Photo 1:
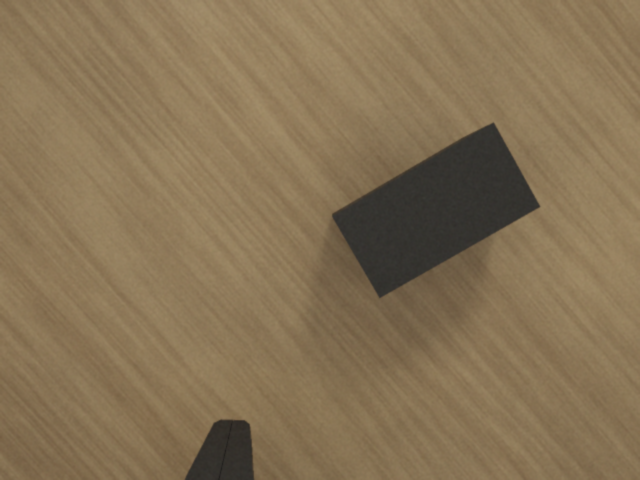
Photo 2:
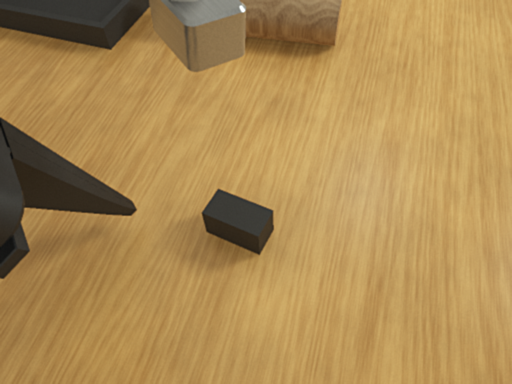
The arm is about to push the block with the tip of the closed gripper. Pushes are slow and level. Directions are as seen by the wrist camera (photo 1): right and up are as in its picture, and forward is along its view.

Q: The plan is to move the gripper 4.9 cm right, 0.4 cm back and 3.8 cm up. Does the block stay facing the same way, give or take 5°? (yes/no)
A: yes
